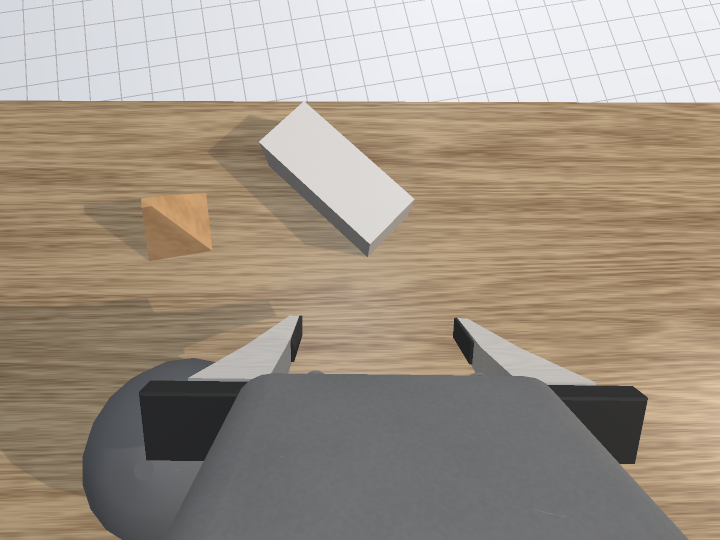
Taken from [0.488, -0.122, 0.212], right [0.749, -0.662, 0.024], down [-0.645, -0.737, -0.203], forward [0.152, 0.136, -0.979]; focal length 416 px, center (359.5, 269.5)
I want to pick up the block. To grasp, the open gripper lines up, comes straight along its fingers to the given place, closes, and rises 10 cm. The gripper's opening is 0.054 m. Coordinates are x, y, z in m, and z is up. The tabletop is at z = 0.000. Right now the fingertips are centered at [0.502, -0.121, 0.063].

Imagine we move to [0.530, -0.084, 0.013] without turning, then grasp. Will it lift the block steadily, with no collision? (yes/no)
no

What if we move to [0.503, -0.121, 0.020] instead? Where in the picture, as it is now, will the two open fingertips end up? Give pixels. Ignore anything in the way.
[314, 330] and [432, 332]

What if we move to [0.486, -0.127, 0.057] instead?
[279, 367] and [428, 369]

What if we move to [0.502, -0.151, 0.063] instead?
[357, 390] and [512, 391]

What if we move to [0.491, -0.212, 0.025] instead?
[433, 518] and [564, 518]

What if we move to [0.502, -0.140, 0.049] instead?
[338, 365] and [479, 367]

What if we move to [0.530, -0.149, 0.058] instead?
[411, 331] and [555, 333]

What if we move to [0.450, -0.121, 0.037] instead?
[208, 416] and [345, 418]
